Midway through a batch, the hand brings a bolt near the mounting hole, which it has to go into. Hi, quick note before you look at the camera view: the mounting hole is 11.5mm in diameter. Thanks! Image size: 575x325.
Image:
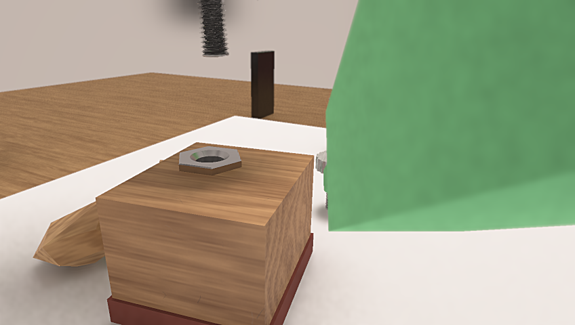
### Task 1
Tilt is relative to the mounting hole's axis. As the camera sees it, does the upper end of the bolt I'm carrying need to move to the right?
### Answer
Yes
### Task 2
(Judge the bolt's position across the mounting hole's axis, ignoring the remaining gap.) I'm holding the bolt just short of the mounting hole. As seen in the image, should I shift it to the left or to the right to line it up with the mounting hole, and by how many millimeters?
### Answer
To the left, 4 mm
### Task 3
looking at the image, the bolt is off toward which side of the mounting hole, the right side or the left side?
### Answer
the right side
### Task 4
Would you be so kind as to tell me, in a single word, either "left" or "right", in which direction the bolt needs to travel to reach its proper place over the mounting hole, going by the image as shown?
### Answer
left
